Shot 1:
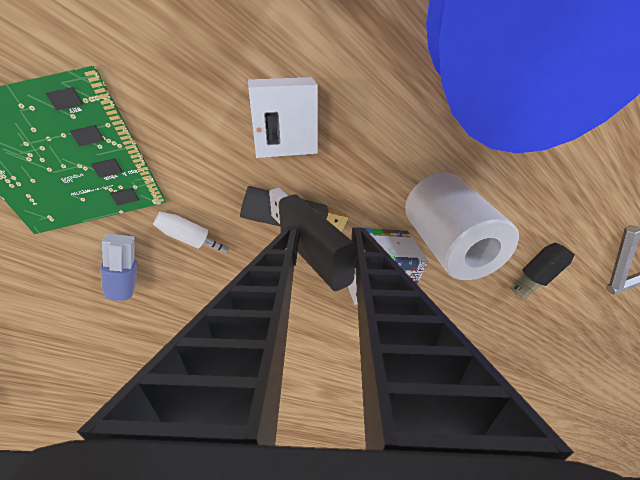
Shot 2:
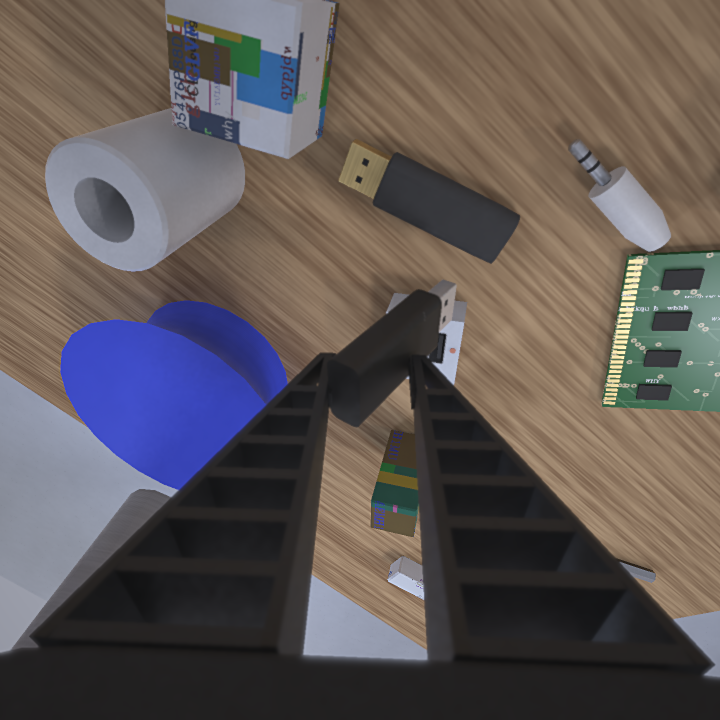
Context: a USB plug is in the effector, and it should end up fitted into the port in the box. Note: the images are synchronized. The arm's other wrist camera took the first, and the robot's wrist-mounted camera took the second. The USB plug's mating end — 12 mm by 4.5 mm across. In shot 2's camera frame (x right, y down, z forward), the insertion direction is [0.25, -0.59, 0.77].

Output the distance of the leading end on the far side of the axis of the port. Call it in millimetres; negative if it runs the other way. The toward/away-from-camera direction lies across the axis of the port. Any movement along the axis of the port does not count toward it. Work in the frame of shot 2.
-26
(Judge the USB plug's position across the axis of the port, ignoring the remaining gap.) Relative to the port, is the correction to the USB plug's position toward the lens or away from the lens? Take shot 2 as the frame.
Away from the lens
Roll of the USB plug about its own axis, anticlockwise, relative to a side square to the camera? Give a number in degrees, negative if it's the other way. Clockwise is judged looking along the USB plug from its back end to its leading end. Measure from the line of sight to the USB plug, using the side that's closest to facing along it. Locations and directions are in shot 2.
34.1
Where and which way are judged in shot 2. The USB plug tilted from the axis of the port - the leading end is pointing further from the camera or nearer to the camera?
nearer
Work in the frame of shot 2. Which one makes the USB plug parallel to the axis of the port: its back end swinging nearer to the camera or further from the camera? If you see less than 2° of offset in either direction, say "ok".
nearer
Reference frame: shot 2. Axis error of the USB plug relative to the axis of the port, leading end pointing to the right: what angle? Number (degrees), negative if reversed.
21.1
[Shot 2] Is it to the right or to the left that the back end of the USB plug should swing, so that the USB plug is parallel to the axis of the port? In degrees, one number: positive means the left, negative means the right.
-21.1
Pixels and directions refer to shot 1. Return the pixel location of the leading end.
(275, 201)
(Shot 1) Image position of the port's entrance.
(272, 128)
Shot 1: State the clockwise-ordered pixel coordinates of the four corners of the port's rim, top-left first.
(264, 113), (277, 112), (279, 143), (267, 144)
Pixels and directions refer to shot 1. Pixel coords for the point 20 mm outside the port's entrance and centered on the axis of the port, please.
(276, 148)
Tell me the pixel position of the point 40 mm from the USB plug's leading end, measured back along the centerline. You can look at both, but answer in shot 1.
(329, 254)
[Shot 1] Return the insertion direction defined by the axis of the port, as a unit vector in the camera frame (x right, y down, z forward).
[-0.18, -0.58, 0.79]
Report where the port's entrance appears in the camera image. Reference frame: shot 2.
(437, 348)
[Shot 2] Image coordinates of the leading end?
(447, 299)
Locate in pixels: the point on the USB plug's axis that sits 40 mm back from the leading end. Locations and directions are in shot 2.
(365, 375)
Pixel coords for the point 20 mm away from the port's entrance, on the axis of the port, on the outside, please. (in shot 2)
(428, 385)
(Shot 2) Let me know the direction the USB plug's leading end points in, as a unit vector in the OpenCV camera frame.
[0.59, -0.51, 0.63]
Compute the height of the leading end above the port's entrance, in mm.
12 mm
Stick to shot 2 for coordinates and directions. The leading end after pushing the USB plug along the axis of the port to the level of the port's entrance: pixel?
(451, 280)
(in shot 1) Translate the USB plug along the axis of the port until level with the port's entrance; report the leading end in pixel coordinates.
(272, 187)
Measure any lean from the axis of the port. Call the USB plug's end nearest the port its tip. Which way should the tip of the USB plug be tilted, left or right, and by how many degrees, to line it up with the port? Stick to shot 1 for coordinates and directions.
Right, 21.3 degrees
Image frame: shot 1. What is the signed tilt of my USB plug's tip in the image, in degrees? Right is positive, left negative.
-21.3°
